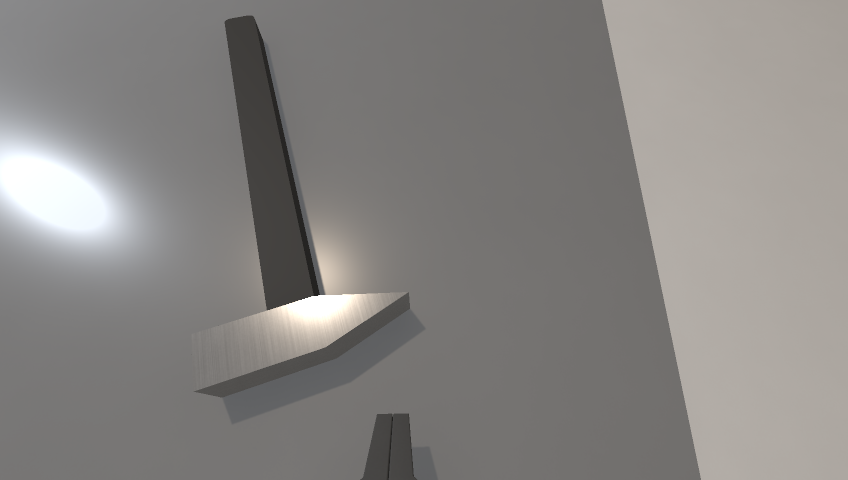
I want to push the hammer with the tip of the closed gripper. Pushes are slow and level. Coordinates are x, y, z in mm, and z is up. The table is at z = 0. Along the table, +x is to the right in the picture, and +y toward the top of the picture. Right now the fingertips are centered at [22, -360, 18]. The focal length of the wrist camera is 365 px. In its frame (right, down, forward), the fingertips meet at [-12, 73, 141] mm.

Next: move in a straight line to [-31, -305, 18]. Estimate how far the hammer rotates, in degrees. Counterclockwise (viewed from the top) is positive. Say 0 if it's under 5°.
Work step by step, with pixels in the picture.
The push goes from [393, 430] to [281, 294].
In the picture, it goes mostly up.
The center of mass is at [287, 301]. Projected to the push's height, it's at [282, 296].
The push's line passes through the center of mass.
Pushing up, through the center of mass, slides it with almost no turn.
Answer: 0
